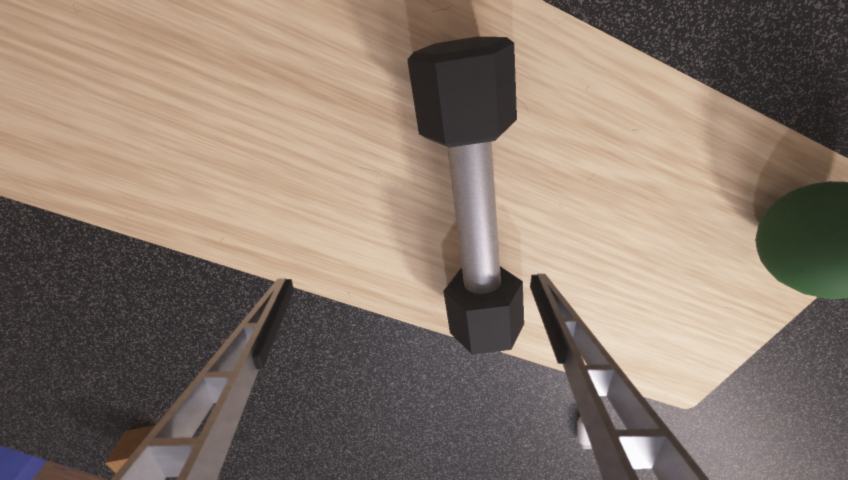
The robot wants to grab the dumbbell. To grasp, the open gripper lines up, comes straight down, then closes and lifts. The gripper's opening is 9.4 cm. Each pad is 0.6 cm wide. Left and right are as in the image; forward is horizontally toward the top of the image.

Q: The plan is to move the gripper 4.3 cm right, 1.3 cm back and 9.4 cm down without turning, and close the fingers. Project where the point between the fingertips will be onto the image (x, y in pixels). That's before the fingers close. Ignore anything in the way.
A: (485, 205)

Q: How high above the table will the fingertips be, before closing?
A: 1.7 cm

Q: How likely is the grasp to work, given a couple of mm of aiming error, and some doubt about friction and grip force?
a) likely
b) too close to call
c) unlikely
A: a

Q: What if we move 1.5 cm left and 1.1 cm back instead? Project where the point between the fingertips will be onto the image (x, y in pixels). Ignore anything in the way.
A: (375, 304)

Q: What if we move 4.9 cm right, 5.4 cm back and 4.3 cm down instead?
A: (503, 314)
